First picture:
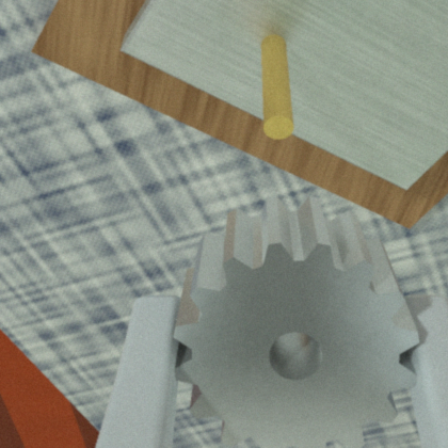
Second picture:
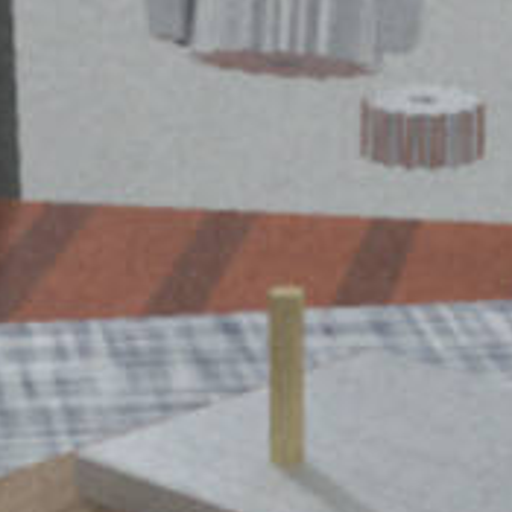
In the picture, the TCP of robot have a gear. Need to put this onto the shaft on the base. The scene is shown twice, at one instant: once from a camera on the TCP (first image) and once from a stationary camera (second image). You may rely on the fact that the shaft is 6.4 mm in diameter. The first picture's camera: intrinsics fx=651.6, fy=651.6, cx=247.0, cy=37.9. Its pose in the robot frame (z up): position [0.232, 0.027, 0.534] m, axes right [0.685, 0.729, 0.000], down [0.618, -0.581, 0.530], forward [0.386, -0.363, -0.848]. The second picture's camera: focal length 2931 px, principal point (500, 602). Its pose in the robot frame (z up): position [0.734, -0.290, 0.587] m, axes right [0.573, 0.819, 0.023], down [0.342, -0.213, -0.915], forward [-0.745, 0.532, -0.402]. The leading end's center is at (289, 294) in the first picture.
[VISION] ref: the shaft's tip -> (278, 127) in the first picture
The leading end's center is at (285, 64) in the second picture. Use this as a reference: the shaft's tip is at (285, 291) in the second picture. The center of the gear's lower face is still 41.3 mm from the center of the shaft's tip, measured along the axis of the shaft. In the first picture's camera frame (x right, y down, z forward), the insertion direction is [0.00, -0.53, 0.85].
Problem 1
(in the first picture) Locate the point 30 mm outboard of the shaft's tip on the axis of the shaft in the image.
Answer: (285, 239)
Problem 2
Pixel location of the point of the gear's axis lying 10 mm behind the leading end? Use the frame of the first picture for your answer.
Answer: (293, 334)
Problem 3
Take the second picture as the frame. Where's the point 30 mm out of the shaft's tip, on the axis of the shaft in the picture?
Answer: (284, 128)
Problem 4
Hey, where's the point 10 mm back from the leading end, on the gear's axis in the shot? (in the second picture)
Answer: (288, 7)
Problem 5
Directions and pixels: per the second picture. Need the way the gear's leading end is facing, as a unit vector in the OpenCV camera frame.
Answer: [-0.06, 1.00, 0.04]
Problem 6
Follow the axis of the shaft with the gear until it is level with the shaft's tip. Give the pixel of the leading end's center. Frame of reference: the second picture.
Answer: (286, 291)
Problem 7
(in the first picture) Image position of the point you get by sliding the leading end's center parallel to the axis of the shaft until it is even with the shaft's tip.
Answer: (279, 127)
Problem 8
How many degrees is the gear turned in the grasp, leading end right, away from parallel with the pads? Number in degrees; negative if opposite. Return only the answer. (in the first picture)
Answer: 1
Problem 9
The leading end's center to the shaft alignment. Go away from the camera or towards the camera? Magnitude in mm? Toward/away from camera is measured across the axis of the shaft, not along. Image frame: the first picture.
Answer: 0 mm
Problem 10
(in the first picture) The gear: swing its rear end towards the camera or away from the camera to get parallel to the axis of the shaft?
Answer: away
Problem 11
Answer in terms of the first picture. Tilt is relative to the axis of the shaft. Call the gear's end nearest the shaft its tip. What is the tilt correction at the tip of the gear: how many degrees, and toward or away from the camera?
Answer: 22° toward the camera
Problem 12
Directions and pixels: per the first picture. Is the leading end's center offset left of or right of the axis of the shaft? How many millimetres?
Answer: 0 mm
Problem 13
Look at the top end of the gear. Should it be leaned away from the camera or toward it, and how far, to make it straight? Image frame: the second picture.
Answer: Toward the camera, 21 degrees
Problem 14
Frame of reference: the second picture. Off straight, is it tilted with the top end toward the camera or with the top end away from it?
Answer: Top away
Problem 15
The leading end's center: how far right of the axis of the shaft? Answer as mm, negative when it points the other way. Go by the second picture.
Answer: 0
